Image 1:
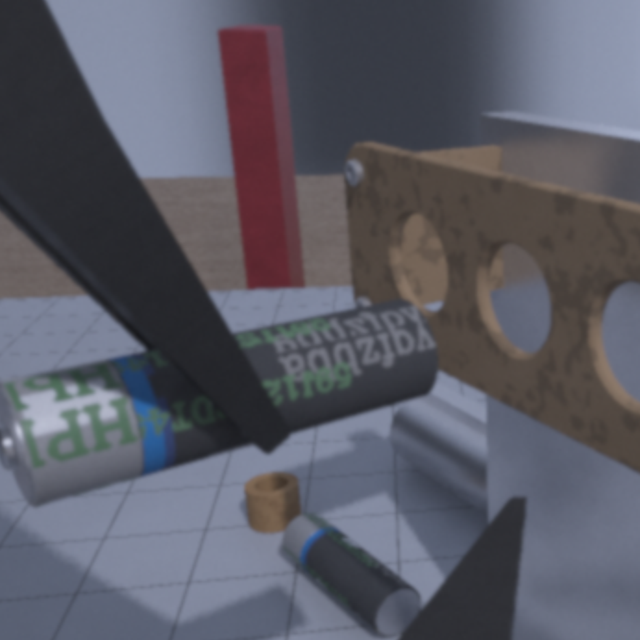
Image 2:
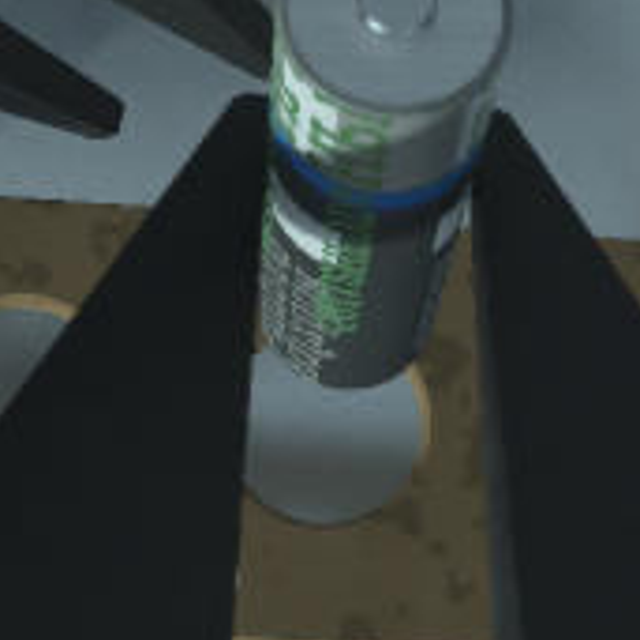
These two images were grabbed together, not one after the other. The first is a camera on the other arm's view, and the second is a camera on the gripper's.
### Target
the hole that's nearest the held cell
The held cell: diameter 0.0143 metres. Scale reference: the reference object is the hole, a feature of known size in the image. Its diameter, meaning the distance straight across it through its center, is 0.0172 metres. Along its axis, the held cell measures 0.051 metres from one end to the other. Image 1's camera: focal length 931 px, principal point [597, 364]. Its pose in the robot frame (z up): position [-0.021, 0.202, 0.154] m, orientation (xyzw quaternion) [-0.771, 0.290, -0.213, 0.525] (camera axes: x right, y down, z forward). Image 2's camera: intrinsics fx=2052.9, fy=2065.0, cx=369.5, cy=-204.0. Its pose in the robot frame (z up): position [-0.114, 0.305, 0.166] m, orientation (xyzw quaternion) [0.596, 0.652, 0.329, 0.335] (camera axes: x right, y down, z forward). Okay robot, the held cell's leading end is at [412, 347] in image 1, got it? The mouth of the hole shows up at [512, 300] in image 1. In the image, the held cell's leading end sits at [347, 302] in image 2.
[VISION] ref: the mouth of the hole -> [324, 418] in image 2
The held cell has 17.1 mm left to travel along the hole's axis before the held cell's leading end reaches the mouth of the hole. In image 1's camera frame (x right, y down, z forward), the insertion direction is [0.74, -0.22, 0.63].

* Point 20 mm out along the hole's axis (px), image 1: [396, 326]
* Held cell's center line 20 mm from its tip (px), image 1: [277, 380]
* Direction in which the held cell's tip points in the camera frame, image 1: [0.74, -0.22, 0.63]
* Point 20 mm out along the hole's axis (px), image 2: [336, 339]
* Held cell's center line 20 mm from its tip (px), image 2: [363, 204]
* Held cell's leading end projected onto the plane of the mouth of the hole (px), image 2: [336, 372]
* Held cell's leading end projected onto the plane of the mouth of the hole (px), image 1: [509, 324]

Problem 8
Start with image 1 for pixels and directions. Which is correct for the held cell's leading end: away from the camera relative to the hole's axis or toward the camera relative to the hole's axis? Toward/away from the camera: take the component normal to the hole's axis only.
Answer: Away

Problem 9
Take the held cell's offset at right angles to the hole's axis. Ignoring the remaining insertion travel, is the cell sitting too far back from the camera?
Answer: Yes.

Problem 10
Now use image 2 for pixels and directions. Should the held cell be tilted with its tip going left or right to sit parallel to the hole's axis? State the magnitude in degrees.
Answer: 0 degrees
